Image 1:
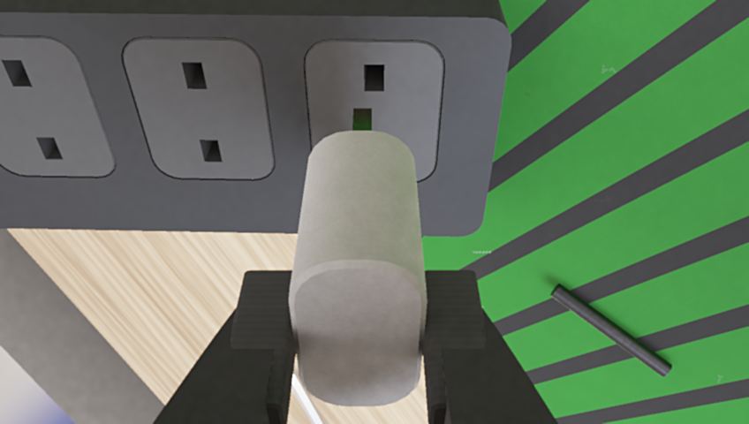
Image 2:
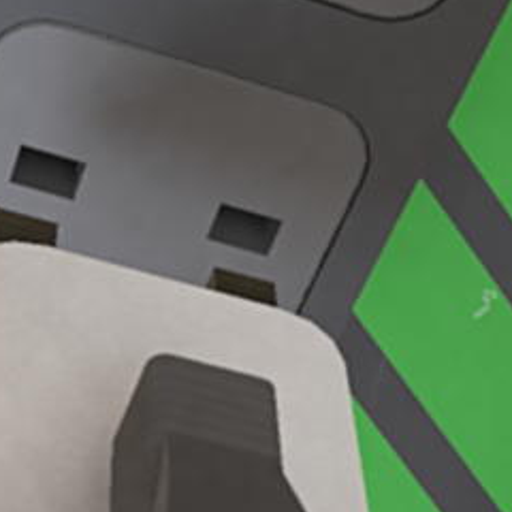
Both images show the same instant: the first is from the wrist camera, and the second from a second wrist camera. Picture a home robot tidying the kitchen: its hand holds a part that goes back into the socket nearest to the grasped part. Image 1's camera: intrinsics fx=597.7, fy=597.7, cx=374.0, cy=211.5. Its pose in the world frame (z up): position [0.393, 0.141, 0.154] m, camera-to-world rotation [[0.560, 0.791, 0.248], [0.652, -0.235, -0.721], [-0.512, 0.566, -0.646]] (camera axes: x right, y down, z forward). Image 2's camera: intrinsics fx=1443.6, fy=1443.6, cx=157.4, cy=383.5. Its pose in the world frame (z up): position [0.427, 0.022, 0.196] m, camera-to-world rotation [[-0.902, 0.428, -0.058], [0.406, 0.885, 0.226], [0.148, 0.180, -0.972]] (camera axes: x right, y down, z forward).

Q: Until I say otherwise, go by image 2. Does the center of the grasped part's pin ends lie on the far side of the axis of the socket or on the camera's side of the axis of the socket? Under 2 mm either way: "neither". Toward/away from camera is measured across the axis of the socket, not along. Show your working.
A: Image 2: tip at [131, 258], socket at [147, 201]
Image 1: tip at [363, 159], socket at [374, 117]
Let g be the gap along the axis, d the offset away from image 2's camera, and s the offset to the right in image 2
s ≈ -1.5 mm
In image 2 it looks 5.5 mm out along the axis: 0.52 g + 0.85 d + 0.01 s = 5.5
In image 1 it looks 9.9 mm out along the axis: 0.53 g - 0.28 d - 0.8 s = 9.9
Solving: g = 15.0 mm, d = -2.7 mm
Answer: Camera's side
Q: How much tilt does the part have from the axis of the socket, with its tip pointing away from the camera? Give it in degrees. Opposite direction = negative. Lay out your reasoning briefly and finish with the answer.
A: If it were straight, the part would be seen about 34° from end-on
It's seen about 35° from end-on
Its tail end leans 35 - 34 = 1° away from the camera, so its tip points towards the camera
Answer: -1
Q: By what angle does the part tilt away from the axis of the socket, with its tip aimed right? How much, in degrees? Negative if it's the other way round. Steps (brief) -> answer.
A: Tip at [131, 258]
10 mm back along its center line: [129, 321]
If it were straight, that would be at [128, 318]
The difference has a component of 0.9 px right
At about 10.92 px/mm, that's 0.9 / 10.92 = 0.1 mm
Its tail end leans asin(0.1 / 10) = 1° that way, so its tip points left
Answer: -1
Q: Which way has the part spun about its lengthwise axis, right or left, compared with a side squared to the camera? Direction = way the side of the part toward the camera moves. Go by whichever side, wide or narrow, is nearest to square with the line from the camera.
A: Right
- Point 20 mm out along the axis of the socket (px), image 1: [371, 165]
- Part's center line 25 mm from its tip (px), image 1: [361, 231]
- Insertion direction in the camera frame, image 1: [0.03, -0.66, 0.75]
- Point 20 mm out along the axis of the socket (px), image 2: [144, 311]
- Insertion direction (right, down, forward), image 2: [0.01, -0.62, 0.78]
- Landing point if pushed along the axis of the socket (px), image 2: [134, 179]
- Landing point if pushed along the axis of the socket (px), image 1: [365, 124]
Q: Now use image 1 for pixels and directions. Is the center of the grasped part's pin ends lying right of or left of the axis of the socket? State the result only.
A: Left
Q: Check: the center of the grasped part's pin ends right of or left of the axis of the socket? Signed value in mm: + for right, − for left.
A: -2.0
